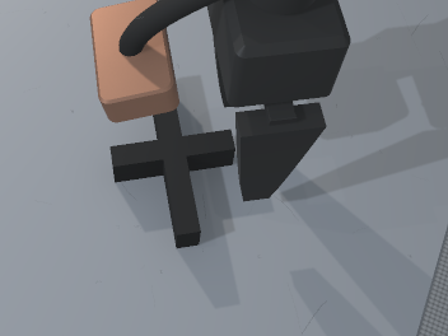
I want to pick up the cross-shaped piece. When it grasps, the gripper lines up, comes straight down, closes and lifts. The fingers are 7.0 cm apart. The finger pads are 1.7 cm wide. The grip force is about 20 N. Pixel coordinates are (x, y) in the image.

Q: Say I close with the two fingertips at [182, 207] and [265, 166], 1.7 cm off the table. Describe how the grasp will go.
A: A finger hits the cross-shaped piece on the way in.
